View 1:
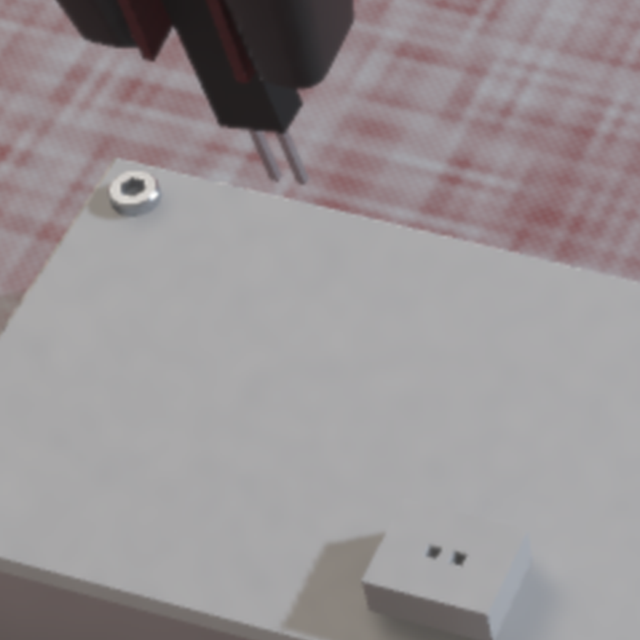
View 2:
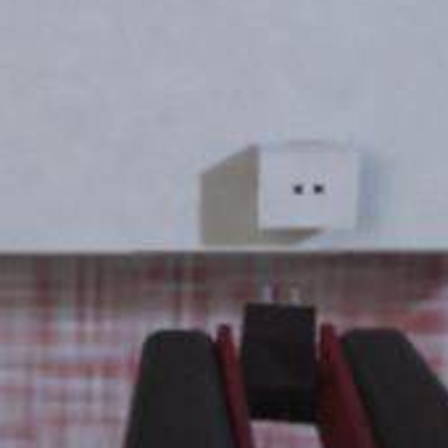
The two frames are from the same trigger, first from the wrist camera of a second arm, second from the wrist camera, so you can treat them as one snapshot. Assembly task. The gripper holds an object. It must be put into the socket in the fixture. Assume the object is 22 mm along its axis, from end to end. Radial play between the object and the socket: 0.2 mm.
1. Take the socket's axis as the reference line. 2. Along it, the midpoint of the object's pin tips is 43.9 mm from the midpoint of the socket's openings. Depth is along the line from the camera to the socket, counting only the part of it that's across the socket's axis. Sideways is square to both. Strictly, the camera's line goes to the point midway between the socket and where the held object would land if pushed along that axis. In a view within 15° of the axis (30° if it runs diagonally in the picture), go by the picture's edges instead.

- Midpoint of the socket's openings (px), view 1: [445, 555]
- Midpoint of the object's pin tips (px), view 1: [289, 179]
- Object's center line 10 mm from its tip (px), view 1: [250, 90]
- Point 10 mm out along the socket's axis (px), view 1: [432, 491]
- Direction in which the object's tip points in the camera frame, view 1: [0.16, 0.65, 0.74]
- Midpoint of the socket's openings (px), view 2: [308, 190]
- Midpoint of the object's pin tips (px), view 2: [281, 291]
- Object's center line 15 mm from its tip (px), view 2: [277, 361]
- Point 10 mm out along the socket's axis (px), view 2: [322, 215]
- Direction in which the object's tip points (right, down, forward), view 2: [0.18, -0.26, 0.95]
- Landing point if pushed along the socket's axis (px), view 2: [229, 158]
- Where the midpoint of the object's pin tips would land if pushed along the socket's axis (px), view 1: [364, 493]

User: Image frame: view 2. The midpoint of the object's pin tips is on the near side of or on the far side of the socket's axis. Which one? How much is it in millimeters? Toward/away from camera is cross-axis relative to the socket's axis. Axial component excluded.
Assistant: 8 mm to the near side

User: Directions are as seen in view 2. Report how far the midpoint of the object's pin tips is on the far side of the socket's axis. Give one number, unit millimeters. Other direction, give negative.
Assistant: -8

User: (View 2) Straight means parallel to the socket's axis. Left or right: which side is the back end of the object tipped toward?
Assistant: Left

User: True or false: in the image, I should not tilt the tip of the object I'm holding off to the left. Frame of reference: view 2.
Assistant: False

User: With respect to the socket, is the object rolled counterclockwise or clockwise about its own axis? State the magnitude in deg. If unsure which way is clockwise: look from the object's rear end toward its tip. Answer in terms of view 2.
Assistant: 0 degrees

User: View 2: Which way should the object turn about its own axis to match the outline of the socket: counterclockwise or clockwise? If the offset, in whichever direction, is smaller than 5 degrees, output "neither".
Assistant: neither

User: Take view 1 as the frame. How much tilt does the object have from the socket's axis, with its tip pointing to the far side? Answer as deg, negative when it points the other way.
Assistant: -5

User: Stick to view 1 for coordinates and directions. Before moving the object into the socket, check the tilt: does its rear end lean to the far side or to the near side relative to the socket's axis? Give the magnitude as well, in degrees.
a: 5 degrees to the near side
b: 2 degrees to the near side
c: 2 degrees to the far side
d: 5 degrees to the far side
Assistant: d

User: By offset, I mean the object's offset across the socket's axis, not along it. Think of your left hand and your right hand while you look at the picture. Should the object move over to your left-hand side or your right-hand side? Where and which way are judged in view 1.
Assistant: It should move over to the right-hand side.

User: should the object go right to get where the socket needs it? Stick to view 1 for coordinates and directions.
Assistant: yes

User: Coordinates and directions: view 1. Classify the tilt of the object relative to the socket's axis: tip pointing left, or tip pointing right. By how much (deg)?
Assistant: 8 degrees right
